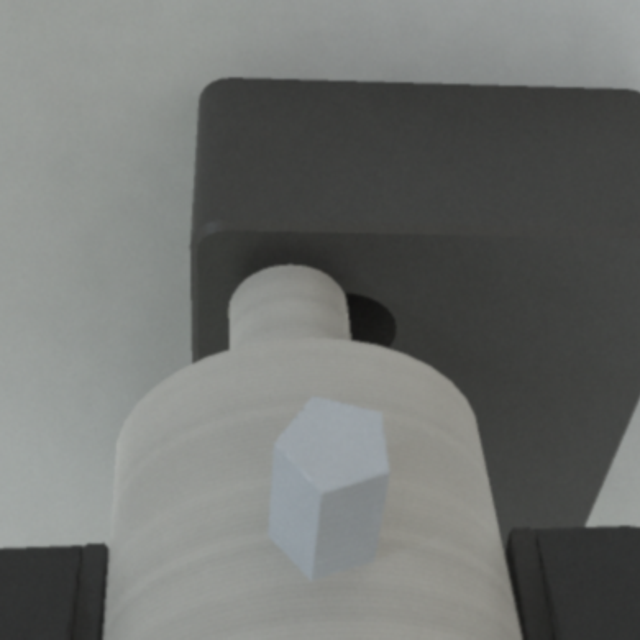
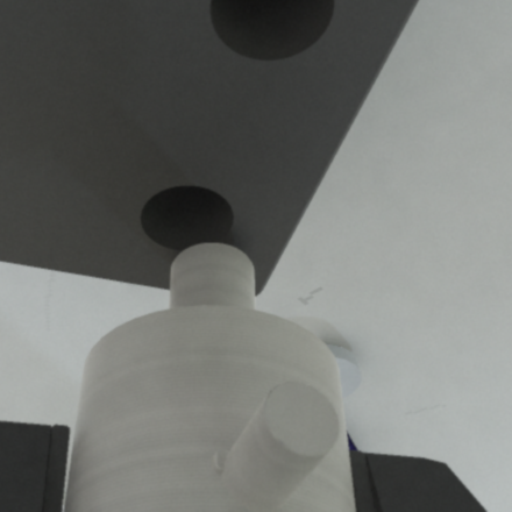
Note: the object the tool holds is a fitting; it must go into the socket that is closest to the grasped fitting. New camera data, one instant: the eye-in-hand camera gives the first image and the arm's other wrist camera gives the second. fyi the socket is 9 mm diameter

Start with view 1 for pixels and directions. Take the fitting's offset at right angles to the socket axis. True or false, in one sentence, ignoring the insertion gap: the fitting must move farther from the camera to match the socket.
True, it must move farther from the camera.
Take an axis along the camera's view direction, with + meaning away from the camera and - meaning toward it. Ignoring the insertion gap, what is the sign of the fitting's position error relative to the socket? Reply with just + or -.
-
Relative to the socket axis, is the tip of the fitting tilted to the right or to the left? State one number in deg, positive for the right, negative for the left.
-2.1
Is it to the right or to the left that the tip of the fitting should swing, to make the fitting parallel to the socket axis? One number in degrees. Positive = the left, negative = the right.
-2.1
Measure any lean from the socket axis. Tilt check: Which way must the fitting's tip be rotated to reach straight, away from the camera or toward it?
The tip must be rotated 1.9° toward the camera.
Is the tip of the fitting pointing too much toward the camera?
No
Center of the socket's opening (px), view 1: (337, 332)
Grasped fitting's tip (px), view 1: (287, 304)
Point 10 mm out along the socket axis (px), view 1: (343, 444)
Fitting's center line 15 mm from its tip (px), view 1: (300, 483)
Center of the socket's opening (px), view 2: (187, 219)
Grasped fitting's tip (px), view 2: (212, 269)
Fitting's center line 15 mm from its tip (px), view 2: (210, 401)
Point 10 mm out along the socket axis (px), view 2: (188, 300)
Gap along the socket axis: 1.4 mm
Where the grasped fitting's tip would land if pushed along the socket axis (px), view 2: (212, 258)
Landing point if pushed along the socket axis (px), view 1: (287, 289)
